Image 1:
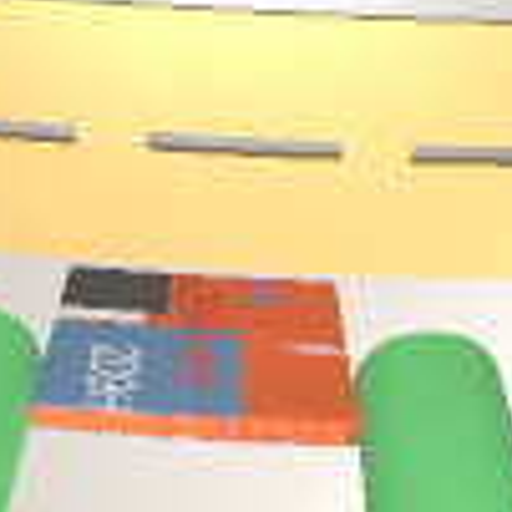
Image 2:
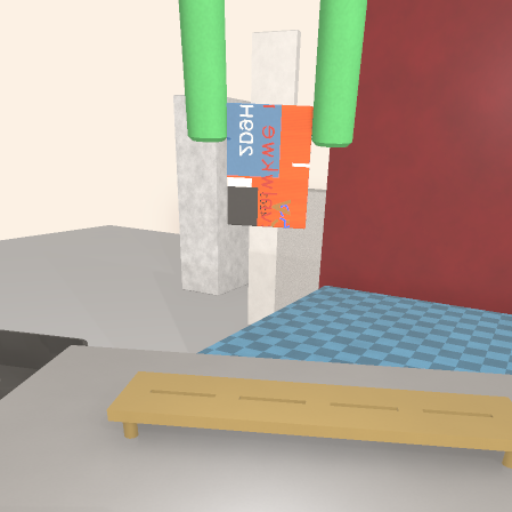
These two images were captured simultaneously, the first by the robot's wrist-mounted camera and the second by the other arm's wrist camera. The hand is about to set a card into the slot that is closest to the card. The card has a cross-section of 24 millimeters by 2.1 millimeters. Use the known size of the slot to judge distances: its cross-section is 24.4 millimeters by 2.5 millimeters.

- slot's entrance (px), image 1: (244, 146)
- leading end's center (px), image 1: (202, 284)
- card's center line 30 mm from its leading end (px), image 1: (194, 417)
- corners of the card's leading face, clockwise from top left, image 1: (70, 264), (335, 280), (333, 301), (69, 285)
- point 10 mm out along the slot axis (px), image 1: (244, 164)
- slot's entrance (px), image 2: (272, 400)
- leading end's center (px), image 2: (266, 226)
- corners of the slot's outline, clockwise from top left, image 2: (239, 396), (305, 400), (305, 403), (238, 399)
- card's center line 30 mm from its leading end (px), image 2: (269, 112)
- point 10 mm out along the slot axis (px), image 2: (273, 374)
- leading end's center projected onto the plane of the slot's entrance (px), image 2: (261, 399)
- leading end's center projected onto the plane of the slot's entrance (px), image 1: (211, 144)

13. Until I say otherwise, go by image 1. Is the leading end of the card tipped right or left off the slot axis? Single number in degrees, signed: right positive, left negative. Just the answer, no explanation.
0

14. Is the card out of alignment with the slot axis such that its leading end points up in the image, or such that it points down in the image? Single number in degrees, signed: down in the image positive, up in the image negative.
-2

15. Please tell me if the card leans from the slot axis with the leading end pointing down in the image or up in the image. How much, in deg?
up, 2°

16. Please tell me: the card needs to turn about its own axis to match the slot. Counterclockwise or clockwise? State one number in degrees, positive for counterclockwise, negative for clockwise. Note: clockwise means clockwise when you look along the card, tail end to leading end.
0

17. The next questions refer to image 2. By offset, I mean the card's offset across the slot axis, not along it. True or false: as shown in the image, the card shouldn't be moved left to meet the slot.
True

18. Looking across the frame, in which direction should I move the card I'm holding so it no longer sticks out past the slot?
To the right.
